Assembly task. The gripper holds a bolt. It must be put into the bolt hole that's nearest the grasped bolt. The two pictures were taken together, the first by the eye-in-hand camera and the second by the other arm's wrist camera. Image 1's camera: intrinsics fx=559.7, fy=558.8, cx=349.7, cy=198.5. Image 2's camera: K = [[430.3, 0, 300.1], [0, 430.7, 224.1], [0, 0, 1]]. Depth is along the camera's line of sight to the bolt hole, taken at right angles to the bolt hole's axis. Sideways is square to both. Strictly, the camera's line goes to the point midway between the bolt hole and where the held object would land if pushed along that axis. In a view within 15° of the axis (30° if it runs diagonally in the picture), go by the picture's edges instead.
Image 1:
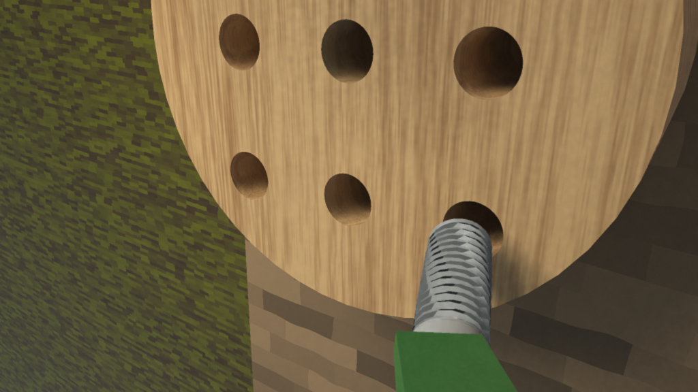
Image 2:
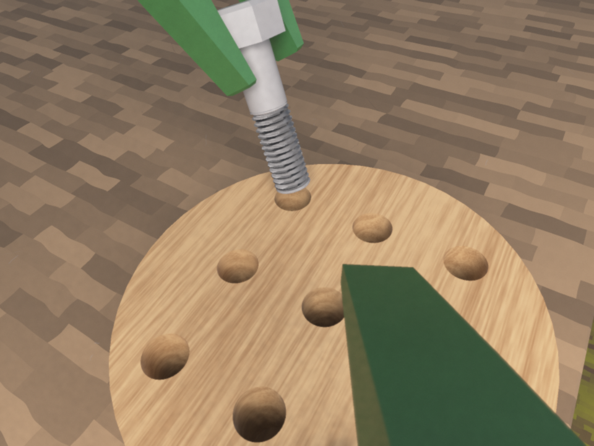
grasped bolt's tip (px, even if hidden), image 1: [459, 243]
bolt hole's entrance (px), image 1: [472, 231]
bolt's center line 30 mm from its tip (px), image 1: [453, 307]
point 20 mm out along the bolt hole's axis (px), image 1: [446, 255]
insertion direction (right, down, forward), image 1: [0.55, -0.32, 0.77]
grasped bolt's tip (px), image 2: [293, 185]
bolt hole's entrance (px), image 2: [292, 197]
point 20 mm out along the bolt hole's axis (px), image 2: [290, 170]
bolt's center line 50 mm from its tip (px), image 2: [265, 96]
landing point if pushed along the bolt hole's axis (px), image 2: [294, 196]
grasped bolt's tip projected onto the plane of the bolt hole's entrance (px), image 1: [470, 233]

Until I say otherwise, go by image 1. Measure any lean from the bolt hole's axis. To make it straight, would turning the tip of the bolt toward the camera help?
Yes

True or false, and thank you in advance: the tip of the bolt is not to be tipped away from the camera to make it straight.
True

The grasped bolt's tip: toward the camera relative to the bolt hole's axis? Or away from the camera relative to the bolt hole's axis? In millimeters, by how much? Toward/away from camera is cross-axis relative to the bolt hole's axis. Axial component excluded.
away, 1.0 mm

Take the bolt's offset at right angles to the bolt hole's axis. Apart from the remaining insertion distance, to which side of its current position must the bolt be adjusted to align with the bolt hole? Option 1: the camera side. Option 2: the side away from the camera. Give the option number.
1
